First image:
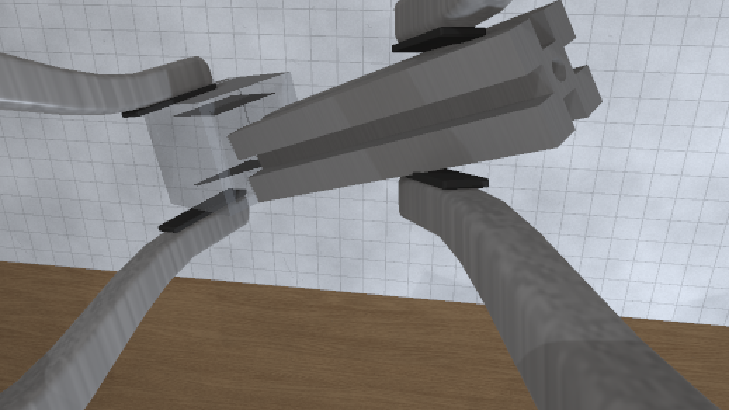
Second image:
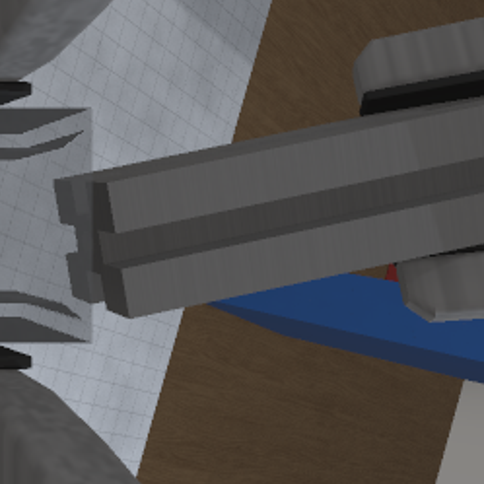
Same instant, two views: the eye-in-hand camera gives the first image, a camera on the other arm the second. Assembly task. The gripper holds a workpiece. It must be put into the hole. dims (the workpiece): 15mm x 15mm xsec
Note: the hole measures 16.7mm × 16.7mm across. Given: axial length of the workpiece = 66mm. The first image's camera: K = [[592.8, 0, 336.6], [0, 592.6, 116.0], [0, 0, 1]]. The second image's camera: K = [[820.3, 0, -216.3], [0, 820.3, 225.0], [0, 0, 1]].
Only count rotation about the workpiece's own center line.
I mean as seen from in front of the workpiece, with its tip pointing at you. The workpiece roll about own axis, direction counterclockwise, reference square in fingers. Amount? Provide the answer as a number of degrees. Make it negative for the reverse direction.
-21

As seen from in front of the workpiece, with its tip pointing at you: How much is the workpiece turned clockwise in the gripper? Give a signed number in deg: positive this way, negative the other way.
21

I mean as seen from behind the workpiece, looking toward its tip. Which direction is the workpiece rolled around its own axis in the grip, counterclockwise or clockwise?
Counterclockwise

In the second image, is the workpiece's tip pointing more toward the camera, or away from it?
Toward
